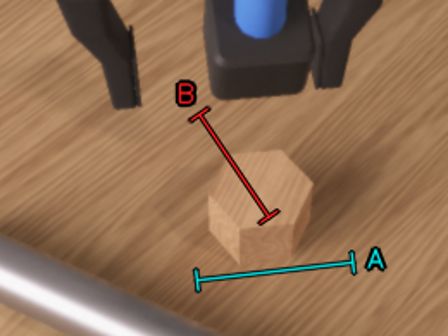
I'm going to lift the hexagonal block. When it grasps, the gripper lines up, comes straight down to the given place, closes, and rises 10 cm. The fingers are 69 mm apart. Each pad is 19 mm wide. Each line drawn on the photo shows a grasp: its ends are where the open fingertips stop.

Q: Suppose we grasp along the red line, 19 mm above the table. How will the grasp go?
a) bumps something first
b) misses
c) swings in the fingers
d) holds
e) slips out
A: a
